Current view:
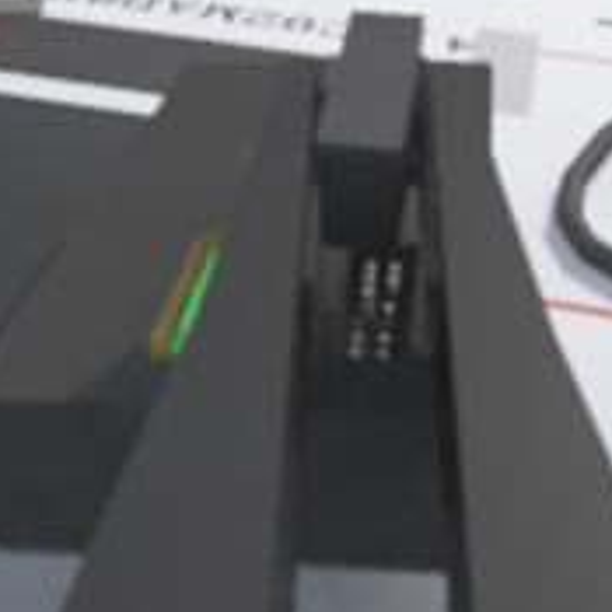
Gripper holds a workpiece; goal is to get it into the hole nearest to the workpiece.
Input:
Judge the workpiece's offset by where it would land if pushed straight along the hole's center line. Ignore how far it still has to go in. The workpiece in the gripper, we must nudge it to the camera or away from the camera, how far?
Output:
To the camera, 6.0 mm.
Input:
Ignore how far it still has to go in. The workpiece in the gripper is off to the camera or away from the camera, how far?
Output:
Away from the camera, 6.0 mm.
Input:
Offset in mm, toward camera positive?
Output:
-6.0 mm
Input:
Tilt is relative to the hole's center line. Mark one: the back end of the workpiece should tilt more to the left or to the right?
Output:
left
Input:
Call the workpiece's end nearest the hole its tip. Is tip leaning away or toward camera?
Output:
away
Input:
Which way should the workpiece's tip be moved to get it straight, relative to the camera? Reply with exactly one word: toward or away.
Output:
toward
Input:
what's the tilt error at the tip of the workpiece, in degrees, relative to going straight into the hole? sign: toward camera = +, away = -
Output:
-14.3°
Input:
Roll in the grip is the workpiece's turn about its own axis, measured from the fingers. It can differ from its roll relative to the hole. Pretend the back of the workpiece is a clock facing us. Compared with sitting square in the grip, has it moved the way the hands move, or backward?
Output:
It has moved the way the hands move, 7.5°.
